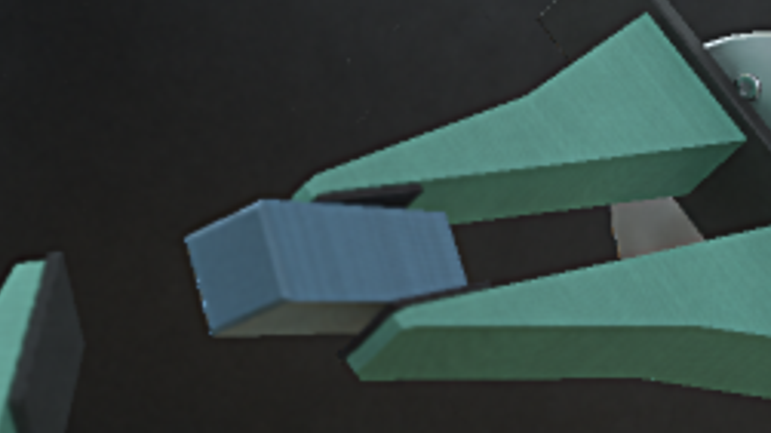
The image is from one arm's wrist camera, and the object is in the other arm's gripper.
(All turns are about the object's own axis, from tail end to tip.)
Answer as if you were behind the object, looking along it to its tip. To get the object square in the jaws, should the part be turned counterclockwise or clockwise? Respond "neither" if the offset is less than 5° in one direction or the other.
Clockwise

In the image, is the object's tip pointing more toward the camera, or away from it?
Toward
